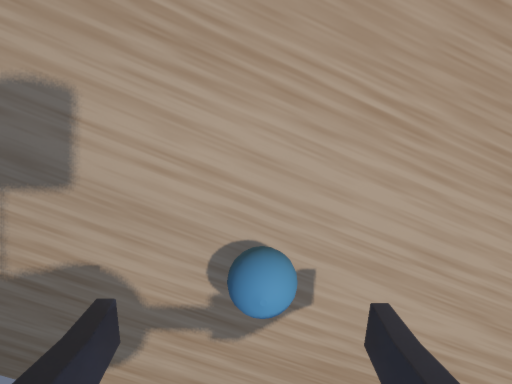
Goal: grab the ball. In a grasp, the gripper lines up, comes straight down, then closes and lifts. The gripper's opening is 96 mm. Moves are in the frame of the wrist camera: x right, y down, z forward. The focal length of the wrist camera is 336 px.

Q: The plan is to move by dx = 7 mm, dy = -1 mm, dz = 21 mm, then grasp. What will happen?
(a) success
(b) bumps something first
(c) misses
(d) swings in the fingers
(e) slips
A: a
